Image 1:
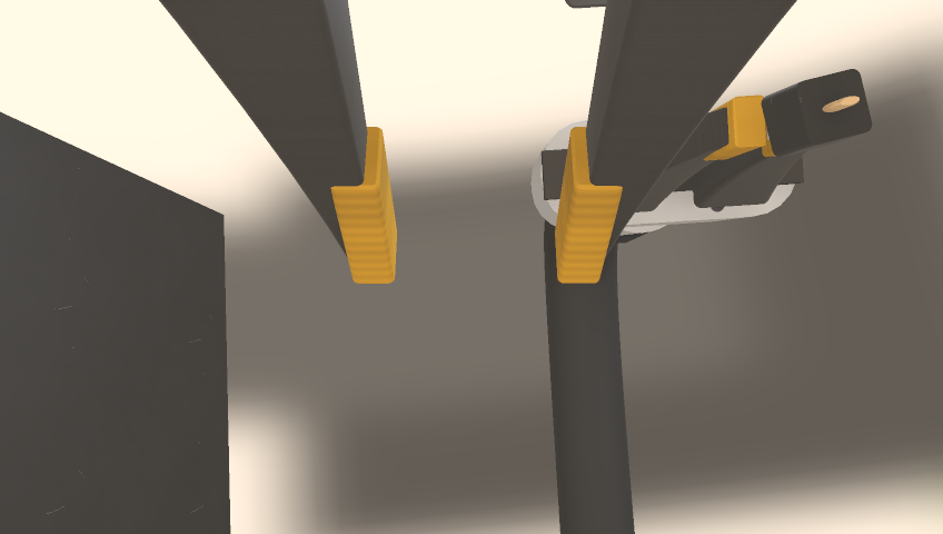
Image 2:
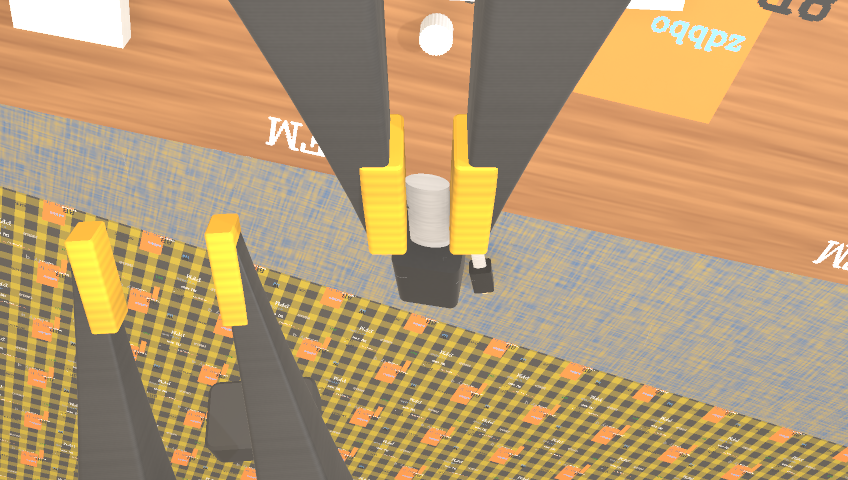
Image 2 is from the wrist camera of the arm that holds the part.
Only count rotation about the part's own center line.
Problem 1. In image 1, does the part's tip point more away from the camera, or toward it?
Toward

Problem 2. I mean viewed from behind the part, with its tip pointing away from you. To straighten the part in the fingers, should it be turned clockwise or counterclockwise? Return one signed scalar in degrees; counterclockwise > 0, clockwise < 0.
10.4

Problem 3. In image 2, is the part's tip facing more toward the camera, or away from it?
Away
